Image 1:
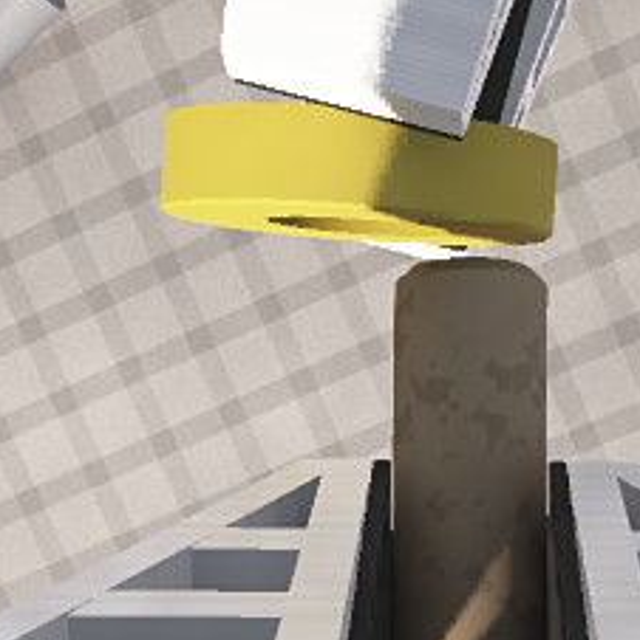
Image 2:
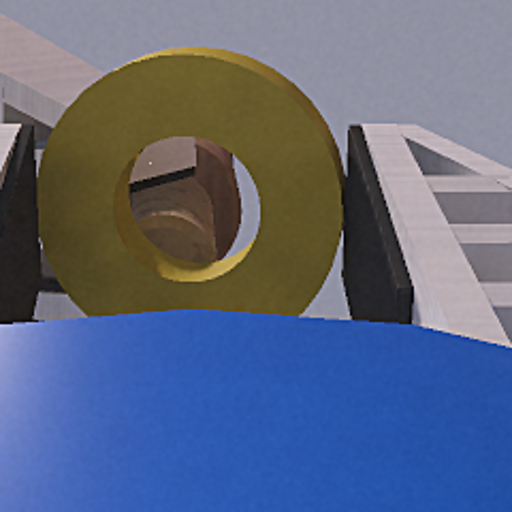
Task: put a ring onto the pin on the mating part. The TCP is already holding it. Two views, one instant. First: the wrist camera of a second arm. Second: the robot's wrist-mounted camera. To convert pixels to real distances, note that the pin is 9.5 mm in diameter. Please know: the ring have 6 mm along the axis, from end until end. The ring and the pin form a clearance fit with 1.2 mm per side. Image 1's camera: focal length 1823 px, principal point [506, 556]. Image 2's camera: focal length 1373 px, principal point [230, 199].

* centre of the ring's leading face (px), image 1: [358, 226]
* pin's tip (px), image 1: [471, 271]
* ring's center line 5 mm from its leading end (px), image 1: [363, 147]
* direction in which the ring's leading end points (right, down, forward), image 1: [-0.07, 0.99, 0.09]
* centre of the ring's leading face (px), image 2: [198, 194]
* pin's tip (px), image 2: [163, 270]
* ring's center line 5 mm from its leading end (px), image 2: [187, 207]
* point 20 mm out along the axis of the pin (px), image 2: [157, 328]
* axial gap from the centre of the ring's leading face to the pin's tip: 4 mm
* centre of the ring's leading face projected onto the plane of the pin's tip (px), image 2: [198, 188]
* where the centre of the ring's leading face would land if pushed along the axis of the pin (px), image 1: [358, 281]
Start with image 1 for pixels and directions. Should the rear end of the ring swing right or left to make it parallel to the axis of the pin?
left
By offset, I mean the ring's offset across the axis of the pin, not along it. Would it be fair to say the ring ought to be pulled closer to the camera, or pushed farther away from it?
pulled
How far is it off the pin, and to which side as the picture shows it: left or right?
7 mm to the left
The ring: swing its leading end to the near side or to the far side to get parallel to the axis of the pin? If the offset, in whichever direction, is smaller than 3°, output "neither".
near side
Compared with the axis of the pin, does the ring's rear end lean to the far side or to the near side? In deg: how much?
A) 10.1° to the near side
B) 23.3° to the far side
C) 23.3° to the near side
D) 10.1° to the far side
A
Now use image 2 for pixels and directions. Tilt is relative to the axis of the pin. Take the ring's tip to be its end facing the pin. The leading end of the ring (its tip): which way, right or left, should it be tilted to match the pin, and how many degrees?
Left, 10.0°
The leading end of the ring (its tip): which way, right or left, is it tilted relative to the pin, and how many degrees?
Right, 10.0°
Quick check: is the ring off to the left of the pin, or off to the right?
It's off to the right.
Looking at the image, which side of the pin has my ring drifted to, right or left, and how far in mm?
Right, 3 mm
